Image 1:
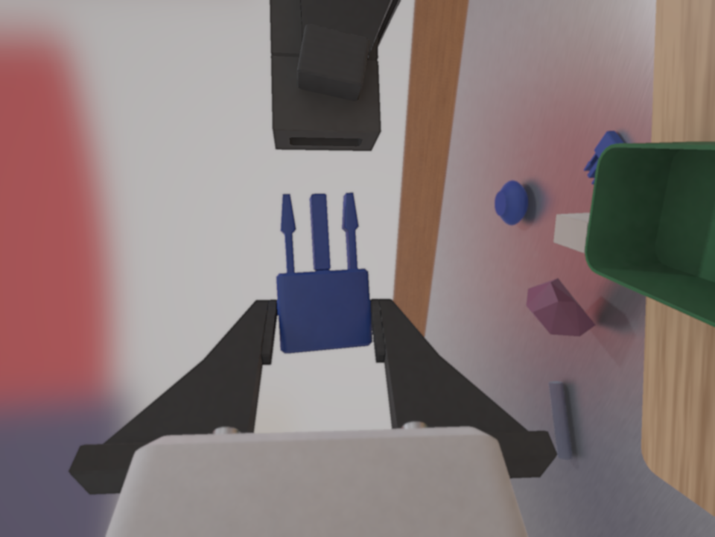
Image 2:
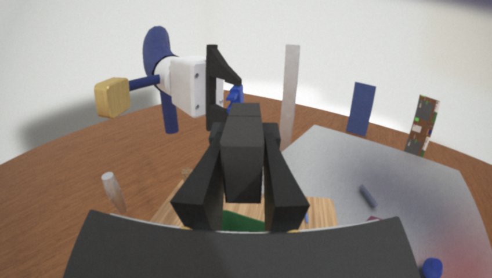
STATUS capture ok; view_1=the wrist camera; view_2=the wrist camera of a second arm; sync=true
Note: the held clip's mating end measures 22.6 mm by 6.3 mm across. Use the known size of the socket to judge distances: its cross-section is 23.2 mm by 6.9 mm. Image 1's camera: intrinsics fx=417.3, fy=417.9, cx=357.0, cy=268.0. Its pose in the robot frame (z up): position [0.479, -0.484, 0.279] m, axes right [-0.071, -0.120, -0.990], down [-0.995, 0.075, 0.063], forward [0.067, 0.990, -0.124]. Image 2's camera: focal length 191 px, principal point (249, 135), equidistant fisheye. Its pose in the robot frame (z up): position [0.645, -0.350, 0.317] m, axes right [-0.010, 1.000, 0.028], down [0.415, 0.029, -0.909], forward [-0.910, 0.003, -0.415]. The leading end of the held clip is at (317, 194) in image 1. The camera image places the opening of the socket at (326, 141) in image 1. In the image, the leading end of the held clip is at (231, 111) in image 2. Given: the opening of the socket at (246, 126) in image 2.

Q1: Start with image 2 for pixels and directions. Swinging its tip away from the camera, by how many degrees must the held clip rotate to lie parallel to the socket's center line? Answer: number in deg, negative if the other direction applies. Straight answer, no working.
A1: 1.1
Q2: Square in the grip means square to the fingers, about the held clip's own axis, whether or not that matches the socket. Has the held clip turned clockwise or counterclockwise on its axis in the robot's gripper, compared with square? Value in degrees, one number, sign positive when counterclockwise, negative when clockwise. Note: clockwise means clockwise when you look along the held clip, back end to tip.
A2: -7.2
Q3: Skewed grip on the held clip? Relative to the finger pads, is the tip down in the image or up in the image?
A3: up
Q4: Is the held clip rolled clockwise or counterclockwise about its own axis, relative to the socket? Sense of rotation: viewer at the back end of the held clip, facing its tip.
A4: clockwise
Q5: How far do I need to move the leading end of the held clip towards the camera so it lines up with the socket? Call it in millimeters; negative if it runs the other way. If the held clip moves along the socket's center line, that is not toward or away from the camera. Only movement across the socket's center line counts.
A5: -2
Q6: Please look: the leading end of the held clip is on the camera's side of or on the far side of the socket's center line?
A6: camera's side
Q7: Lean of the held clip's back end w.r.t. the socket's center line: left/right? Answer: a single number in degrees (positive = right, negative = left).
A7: 4.3
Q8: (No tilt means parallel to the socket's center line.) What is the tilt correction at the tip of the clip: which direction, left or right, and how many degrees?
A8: Right, 4.3°
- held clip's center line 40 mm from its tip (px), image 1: (325, 332)
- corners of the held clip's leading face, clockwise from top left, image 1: (282, 193), (354, 192), (350, 196), (282, 197)
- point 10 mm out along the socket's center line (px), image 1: (326, 172)
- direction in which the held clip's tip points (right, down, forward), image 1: [-0.06, -1.00, 0.00]
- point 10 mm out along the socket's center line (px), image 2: (246, 121)
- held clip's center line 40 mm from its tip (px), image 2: (238, 98)
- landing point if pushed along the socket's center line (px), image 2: (228, 121)
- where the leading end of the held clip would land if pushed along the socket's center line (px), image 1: (315, 126)
